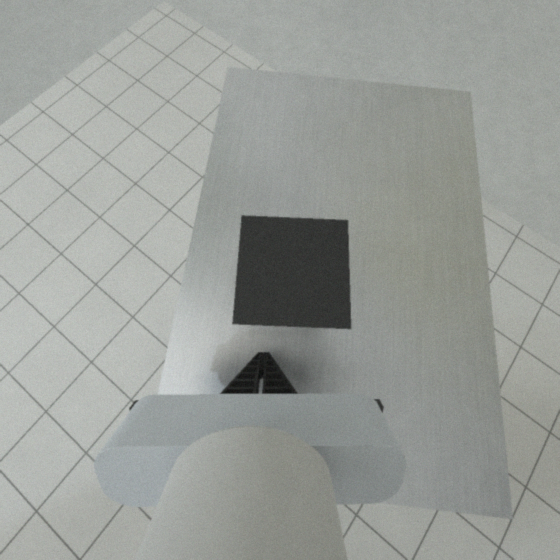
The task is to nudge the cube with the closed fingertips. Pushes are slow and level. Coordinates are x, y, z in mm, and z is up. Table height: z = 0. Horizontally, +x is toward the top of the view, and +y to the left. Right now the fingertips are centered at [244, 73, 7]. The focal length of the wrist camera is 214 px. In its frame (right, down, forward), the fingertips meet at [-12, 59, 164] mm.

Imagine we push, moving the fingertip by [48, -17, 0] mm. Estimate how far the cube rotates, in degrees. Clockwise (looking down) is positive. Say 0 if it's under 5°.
0

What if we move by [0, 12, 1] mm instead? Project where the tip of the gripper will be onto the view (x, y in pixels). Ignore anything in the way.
[248, 357]

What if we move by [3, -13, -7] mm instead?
[280, 352]
